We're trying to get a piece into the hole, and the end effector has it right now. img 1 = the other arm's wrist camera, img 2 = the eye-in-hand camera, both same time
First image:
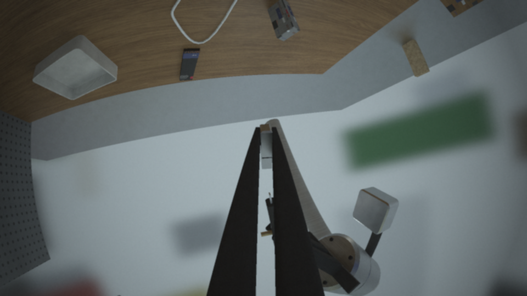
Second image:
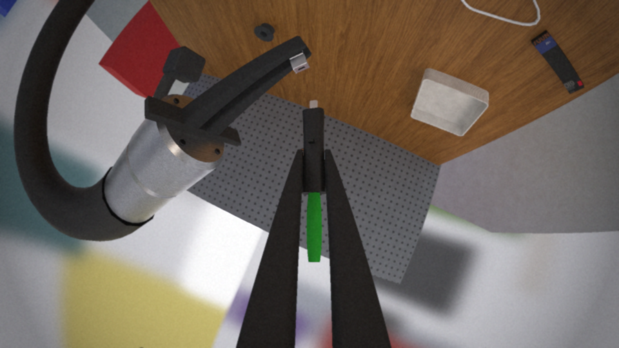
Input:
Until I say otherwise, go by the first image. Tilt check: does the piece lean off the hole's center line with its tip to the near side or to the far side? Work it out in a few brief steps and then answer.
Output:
Tip at (269, 193)
10 mm back along its center line: (271, 205)
If it were straight, that would be at (269, 203)
The difference has a component of 2.8 px to the near side
At about 1.12 px/mm, that's 2.8 / 1.12 = 2.5 mm
Its tail end leans asin(2.5 / 10) = 14° that way, so its tip points to the far side
Final answer: Far side

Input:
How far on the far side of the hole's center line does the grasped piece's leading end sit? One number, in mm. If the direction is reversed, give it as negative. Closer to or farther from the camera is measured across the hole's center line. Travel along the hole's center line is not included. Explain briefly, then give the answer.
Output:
The first image: tip at (269, 193), hole at (266, 164)
The second image: tip at (313, 100), hole at (301, 68)
Let g be the gap along the axis, d the offset away from the first image's camera, and s the offset to the right in the first image
s ≈ 2.0 mm
In the first image it looks 19.4 mm out along the axis: 0.78 g - 0.63 d + 0.01 s = 19.4
In the second image it looks -0.2 mm across the axis (right is positive): 0.98 d - 0.22 s = -0.2
Solving: g = 25.0 mm, d = 0.2 mm
Final answer: 0.2
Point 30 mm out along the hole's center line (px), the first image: (266, 198)
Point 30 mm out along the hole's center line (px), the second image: (317, 110)
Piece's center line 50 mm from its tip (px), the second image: (314, 196)
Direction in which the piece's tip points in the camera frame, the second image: [0.00, -0.96, 0.27]
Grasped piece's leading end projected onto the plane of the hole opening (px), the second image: (300, 66)
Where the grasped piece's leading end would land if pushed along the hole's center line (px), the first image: (269, 164)
